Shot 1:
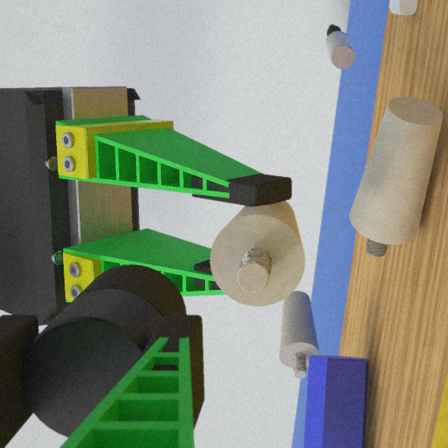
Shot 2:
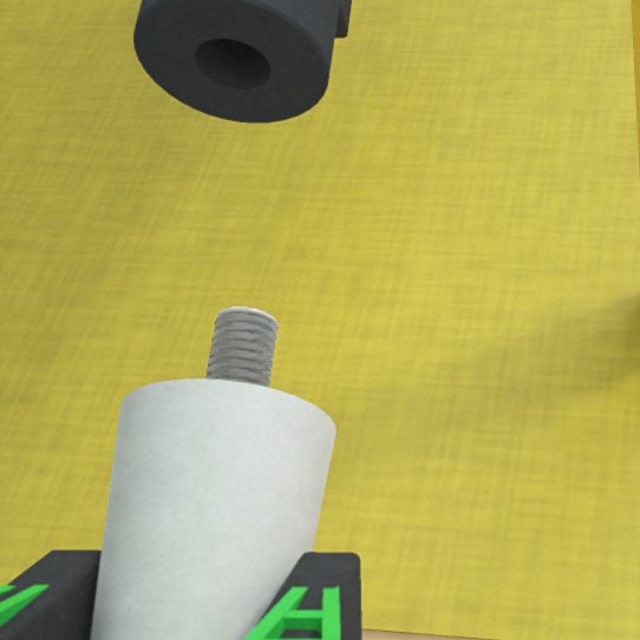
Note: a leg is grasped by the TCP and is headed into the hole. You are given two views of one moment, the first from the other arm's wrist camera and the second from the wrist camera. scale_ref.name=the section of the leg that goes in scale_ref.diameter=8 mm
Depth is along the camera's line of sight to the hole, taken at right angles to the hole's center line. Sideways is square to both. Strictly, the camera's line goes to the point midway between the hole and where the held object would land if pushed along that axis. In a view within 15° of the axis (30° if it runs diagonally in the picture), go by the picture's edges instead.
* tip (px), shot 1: (253, 277)
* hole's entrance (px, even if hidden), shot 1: (134, 314)
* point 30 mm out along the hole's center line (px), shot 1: (165, 271)
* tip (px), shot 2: (247, 320)
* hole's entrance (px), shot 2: (232, 64)
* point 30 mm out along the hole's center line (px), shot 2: (189, 283)
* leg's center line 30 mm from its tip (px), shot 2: (209, 549)
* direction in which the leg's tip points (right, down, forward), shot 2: [0.00, -0.89, 0.46]
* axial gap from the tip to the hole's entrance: 22 mm
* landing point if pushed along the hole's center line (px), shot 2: (270, 181)
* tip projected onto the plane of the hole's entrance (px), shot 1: (244, 310)
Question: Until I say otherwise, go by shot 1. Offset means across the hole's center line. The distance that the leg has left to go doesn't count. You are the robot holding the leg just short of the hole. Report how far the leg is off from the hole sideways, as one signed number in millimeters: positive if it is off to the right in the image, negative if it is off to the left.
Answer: +20 mm
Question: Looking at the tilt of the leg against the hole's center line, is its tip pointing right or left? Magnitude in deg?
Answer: 0°
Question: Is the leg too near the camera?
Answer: Yes
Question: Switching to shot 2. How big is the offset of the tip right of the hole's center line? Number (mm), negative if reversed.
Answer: 7
